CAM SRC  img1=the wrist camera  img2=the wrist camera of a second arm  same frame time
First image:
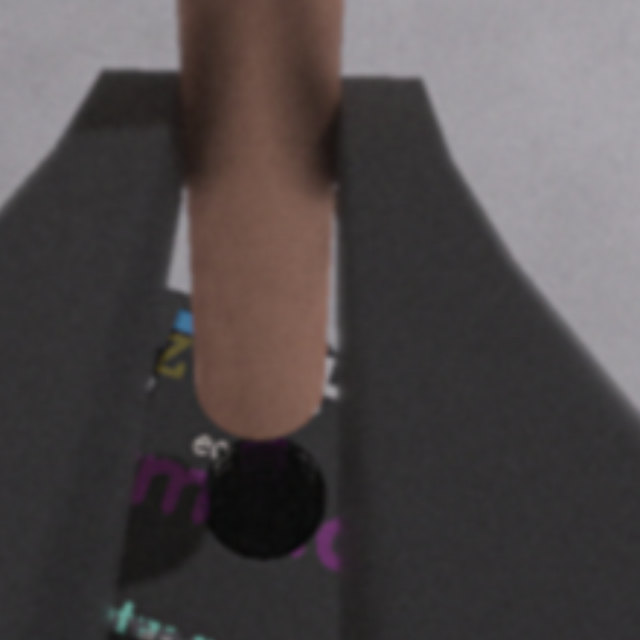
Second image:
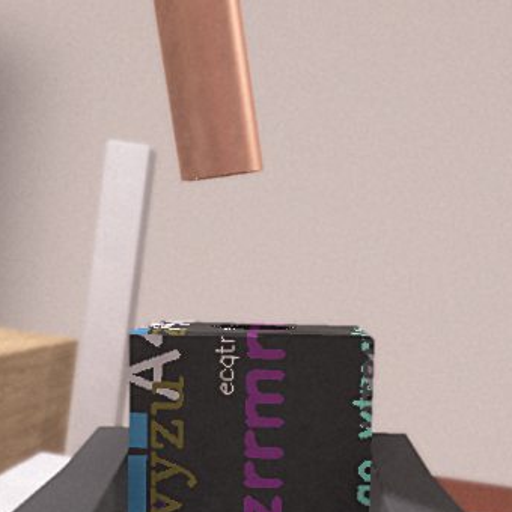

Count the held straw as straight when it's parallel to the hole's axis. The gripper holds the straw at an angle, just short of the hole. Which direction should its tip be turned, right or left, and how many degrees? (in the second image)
Left, 10 degrees
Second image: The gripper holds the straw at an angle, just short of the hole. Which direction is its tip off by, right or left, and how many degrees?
Right, 10 degrees
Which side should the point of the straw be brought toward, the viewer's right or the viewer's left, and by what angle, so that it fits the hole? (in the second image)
The viewer's left, 10°
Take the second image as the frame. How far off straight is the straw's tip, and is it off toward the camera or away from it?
3°, away from the camera
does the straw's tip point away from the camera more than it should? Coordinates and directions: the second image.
yes
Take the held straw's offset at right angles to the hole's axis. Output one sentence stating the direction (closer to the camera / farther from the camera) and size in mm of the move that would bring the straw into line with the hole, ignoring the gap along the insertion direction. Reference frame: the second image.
Move it 1.4 mm farther from the camera.
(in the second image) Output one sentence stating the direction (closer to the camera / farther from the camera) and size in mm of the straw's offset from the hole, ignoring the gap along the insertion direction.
The straw is 1.4 mm closer to the camera.
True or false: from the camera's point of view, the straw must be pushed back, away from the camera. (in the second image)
True
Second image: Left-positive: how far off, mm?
3.9 mm
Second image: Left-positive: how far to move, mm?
-3.9 mm
